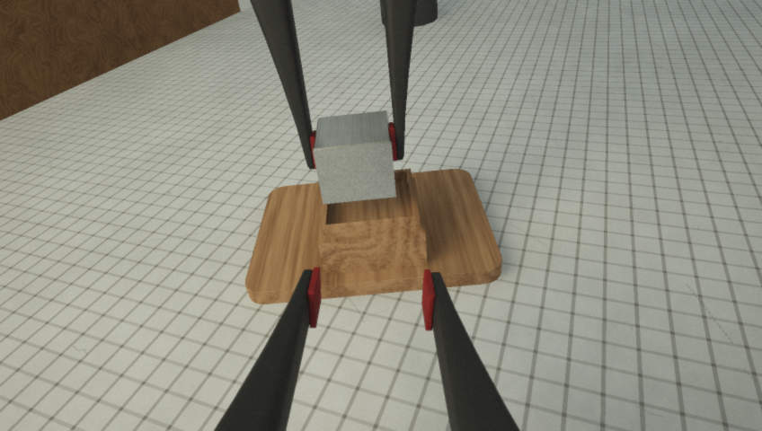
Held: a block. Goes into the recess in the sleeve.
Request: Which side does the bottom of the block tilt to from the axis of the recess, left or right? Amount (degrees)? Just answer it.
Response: 0 deg
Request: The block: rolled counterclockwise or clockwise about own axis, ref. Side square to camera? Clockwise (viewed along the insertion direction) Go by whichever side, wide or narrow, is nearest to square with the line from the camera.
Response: Clockwise
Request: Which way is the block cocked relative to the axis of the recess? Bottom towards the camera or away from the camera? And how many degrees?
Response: 0 deg
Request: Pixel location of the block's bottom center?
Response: [359, 182]
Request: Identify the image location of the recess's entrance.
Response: [368, 196]
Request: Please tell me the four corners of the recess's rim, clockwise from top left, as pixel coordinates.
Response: [329, 179], [406, 171], [413, 216], [325, 224]
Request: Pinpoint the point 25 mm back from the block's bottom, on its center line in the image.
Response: [352, 133]
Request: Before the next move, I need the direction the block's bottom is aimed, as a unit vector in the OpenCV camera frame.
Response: [0.10, 0.81, 0.57]
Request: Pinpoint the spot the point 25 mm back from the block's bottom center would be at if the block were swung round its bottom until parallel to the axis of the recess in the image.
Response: [352, 133]
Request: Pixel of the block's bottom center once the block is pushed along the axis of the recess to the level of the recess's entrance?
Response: [361, 196]
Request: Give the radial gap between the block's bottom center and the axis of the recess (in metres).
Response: 0.0034 m
